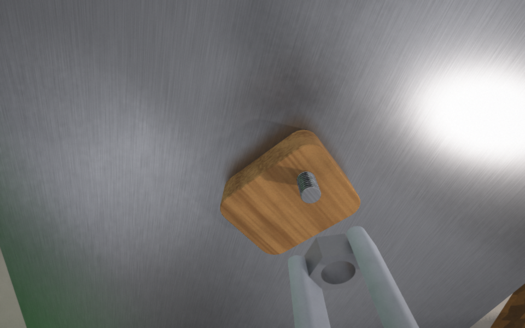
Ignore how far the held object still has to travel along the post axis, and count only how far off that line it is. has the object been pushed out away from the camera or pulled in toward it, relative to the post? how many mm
pulled in toward the camera, 1 mm
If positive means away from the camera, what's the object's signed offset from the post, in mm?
-1 mm
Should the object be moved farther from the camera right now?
Yes
